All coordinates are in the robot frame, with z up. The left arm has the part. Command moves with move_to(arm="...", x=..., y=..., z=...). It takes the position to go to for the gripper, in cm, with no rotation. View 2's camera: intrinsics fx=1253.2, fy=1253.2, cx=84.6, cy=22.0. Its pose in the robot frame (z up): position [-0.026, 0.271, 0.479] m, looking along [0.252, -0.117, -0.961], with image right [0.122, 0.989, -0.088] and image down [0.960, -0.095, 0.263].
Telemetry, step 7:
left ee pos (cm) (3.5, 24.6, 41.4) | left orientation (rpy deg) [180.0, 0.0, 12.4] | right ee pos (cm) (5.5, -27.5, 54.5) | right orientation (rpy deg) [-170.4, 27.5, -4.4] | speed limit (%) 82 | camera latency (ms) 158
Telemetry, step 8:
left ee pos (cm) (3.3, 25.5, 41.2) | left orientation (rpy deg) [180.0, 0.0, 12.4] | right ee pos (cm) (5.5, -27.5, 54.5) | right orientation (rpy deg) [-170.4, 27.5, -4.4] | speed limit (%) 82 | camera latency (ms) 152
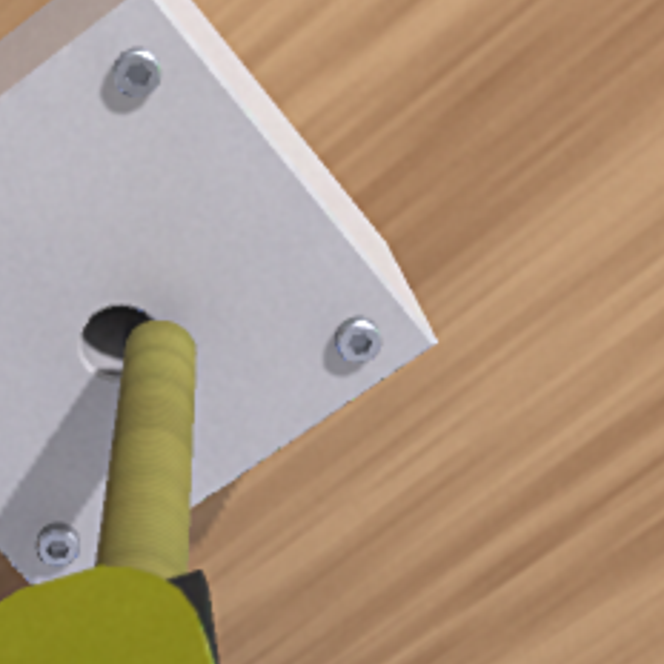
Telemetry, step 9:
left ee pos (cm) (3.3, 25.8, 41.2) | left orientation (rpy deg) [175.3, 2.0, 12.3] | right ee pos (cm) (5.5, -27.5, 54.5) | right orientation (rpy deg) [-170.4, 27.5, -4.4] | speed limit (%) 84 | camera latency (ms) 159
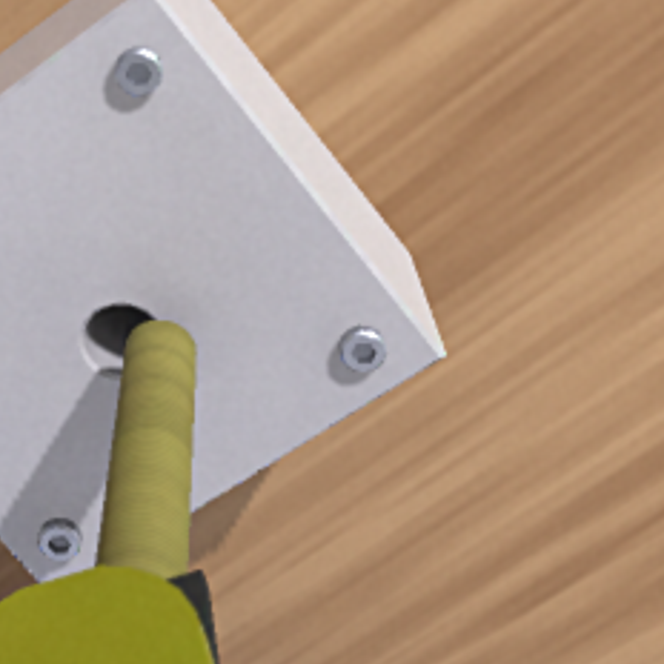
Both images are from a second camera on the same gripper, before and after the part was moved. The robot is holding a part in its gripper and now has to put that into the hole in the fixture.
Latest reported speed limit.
84%
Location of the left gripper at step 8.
(3.3, 25.5, 41.2)
